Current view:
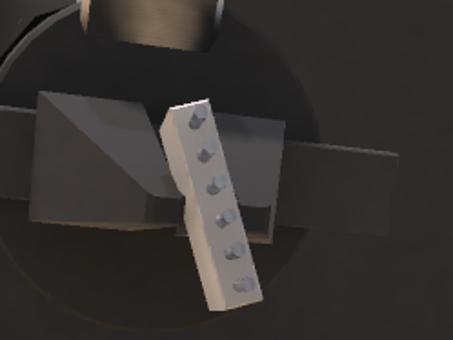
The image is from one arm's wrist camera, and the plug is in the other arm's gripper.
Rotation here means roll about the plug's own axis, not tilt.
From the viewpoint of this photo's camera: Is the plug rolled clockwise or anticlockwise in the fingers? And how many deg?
20 deg anticlockwise

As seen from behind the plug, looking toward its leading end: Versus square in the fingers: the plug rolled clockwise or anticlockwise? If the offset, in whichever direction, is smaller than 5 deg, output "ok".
clockwise

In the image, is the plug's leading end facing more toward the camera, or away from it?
toward

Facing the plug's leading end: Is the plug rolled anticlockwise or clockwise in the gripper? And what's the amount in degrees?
20 deg anticlockwise
